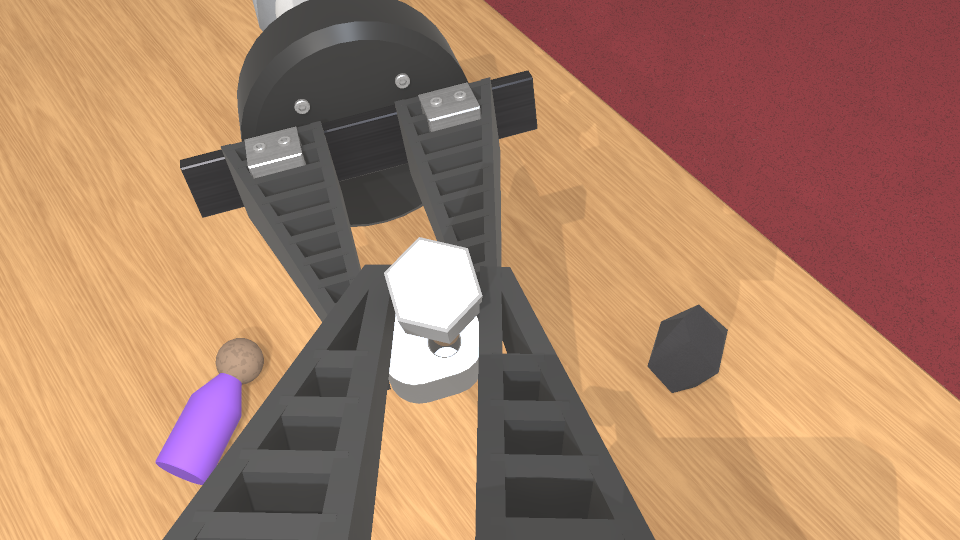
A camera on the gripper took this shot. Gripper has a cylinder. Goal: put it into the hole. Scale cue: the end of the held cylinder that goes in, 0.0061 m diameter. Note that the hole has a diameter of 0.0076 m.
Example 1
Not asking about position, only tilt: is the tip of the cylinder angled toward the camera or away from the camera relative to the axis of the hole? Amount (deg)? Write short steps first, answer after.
If it were straight, the cylinder would be seen about 17° from end-on
It's seen about 7° from end-on
Its rear end leans 17 - 7 = 10° toward the camera, so its tip points away from the camera
Final answer: Away, 10°
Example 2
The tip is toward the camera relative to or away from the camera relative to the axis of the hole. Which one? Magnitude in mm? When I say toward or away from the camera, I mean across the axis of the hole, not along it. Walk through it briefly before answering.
Tip at [445, 332], hole at [444, 341]
Gap along the axis ≈ 22.8 mm
Pushed straight in, it lands at [448, 360]
Its miss has a component of 19.1 px toward the camera
Scale that way ≈ 4.07 px/mm
Offset = 19.1 / 4.07 = 4.7 mm
Final answer: Toward, 4.7 mm
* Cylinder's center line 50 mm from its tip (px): [435, 293]
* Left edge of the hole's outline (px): [428, 343]
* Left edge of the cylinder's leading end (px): [433, 333]
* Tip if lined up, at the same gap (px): [440, 311]
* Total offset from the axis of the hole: 4.7 mm
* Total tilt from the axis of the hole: 10°
